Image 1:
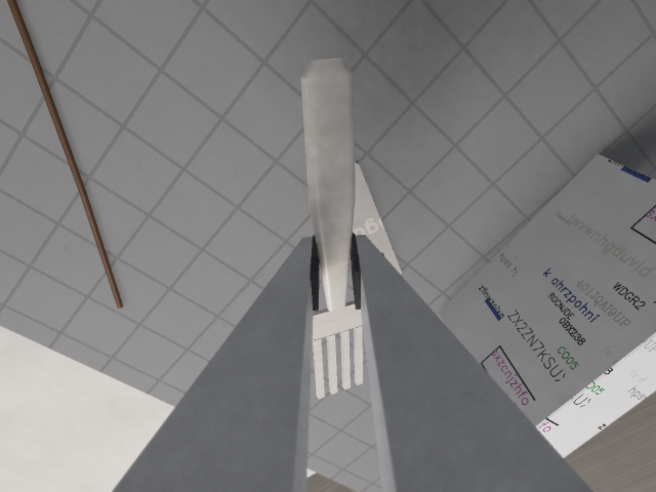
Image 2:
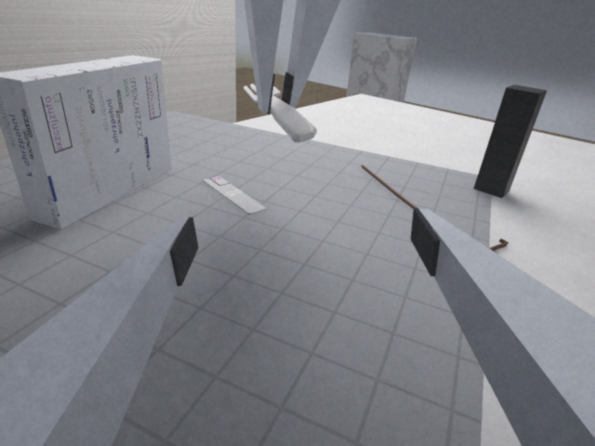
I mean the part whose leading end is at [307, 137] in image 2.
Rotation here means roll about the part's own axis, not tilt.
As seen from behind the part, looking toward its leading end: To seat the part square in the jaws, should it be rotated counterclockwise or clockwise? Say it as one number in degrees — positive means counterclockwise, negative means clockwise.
23
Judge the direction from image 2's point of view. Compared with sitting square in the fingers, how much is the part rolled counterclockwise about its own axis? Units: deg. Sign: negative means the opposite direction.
23
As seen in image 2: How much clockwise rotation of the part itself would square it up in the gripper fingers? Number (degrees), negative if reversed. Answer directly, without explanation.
23
